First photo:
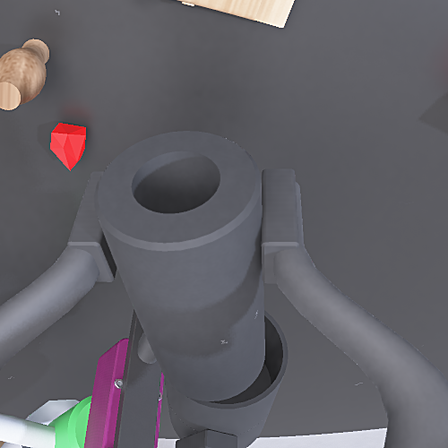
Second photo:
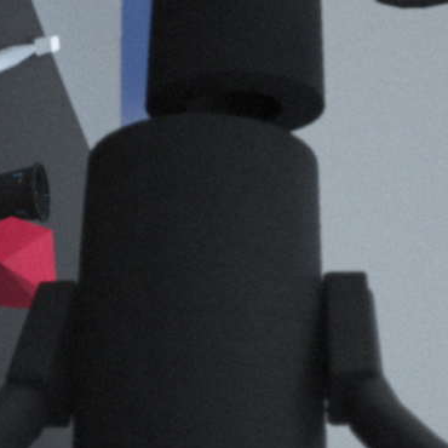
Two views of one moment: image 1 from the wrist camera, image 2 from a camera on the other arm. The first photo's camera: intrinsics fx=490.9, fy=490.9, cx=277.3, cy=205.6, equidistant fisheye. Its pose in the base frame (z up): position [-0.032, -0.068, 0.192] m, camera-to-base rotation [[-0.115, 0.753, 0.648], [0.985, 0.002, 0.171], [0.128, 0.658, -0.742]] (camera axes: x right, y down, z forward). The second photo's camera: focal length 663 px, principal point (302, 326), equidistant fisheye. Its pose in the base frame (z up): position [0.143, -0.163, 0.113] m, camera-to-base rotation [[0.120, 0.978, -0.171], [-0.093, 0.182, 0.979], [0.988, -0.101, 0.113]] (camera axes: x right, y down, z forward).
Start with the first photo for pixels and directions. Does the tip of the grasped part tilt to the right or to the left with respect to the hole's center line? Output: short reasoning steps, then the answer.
Tip at (211, 351)
50 mm back along its center line: (187, 240)
If it were straight, that would be at (220, 241)
The difference has a component of 32.9 px to the left
At about 4.94 px/mm, that's 32.9 / 4.94 = 6.7 mm
Its rear end leans asin(6.7 / 50) = 8° that way, so its tip points to the right
Final answer: right
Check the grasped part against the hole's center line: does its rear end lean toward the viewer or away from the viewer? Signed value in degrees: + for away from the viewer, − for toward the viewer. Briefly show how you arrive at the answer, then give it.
Tip at (211, 351)
50 mm back along its center line: (187, 240)
If it were straight, that would be at (220, 241)
The difference has a component of 1.2 px toward the viewer
At about 3.85 px/mm, that's 1.2 / 3.85 = 0.3 mm
Its rear end leans asin(0.3 / 50) = 0° that way
Final answer: 0
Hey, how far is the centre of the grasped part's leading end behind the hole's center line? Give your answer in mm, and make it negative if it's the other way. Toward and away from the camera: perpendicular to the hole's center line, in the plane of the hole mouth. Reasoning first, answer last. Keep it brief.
The first photo: tip at (211, 351), hole at (224, 349)
The second photo: tip at (235, 109), hole at (202, 170)
Let g be the gap along the axis, d the offset away from the first photo's camera, and s the offset to the right in the first photo
s ≈ -3.8 mm
In the first photo it looks -1.2 mm out along the axis: 0.45 g + 0.89 d + 0.02 s = -1.2
In the second photo it looks 10.5 mm out along the axis: 0.91 g - 0.08 d - 0.41 s = 10.5
Solving: g = 9.3 mm, d = -6.0 mm
Final answer: -6.0
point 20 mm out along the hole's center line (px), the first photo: (228, 316)
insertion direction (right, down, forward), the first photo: [-0.14, 0.68, 0.72]
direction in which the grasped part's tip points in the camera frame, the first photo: [-0.01, 0.69, 0.73]
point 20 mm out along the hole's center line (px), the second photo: (206, 72)
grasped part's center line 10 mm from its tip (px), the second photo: (235, 57)
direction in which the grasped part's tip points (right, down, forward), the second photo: [0.02, 1.00, -0.06]
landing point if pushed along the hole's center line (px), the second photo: (234, 158)
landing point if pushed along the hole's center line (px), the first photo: (210, 365)
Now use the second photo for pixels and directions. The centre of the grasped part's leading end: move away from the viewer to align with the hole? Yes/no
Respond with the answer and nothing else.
yes
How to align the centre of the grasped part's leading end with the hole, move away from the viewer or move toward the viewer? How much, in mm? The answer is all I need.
4.8 mm away
